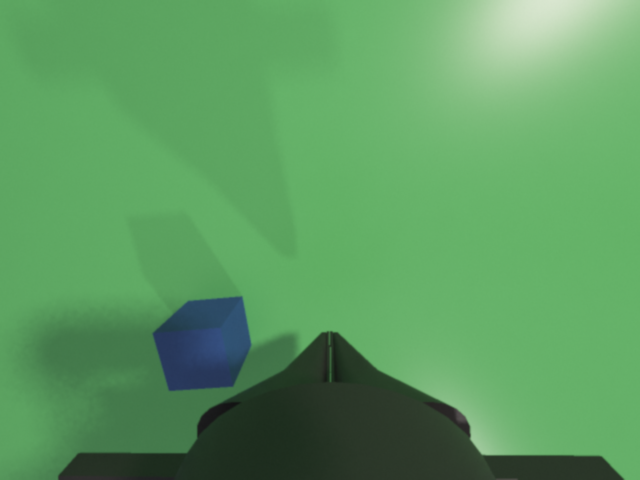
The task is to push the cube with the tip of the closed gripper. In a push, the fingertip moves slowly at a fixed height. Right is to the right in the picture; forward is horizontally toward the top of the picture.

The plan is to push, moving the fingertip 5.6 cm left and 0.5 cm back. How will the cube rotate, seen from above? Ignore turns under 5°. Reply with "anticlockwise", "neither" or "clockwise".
neither

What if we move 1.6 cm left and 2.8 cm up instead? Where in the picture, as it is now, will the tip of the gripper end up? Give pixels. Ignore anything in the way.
(283, 397)
